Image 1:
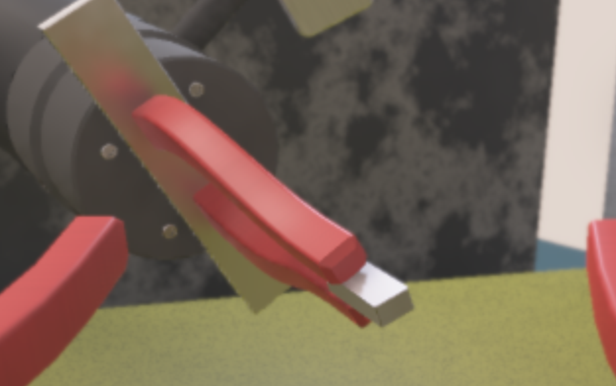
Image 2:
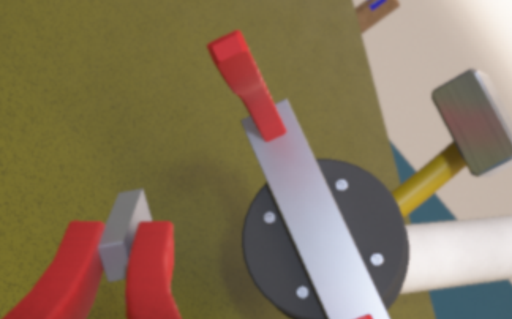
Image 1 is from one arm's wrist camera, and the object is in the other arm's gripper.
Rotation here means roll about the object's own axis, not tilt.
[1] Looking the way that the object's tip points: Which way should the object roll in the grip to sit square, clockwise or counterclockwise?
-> clockwise
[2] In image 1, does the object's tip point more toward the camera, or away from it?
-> toward
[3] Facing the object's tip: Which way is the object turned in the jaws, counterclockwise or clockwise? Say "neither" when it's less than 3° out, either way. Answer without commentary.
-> clockwise
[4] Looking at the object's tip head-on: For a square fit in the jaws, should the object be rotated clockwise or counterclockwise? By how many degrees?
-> counterclockwise, 13°
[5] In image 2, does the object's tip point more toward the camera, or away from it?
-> away
